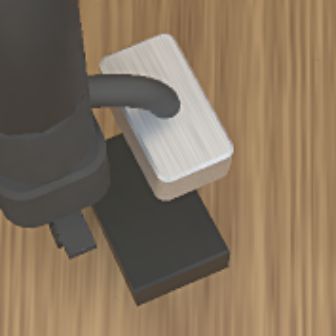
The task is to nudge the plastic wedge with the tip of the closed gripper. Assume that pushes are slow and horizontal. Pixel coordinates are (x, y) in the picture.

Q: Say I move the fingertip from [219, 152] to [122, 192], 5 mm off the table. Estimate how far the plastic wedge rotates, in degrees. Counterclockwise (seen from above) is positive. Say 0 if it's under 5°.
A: 37
